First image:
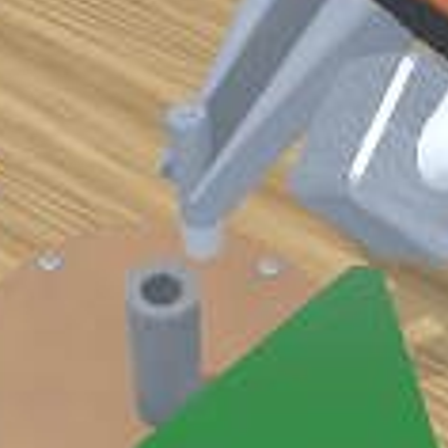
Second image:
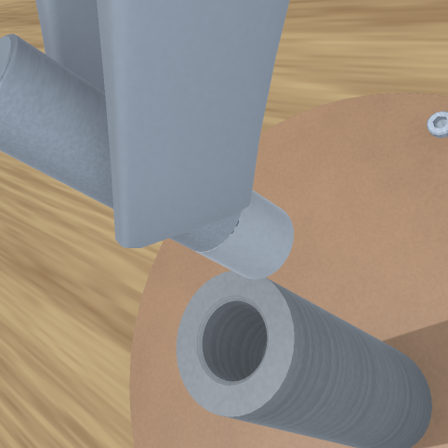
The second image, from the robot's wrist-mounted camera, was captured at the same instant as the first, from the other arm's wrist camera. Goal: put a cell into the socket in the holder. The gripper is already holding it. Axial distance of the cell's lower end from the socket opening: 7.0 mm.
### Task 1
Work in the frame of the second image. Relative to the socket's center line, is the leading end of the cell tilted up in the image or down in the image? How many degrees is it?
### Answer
0°
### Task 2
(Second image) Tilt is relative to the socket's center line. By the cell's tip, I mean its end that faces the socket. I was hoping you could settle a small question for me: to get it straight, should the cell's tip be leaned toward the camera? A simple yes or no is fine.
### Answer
No
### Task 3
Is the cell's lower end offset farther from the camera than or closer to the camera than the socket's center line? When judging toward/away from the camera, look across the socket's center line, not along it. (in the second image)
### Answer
Closer
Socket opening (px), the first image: (162, 288)
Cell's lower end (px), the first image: (204, 246)
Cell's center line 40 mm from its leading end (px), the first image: (188, 127)
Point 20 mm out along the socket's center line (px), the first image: (159, 237)
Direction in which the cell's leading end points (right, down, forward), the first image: [0.11, 0.66, 0.74]
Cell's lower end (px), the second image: (262, 242)
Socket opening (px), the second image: (231, 338)
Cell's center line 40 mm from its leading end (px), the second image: (16, 98)
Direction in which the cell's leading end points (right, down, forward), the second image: [0.71, 0.47, 0.53]
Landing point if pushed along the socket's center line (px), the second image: (288, 258)
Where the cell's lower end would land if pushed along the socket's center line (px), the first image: (204, 263)
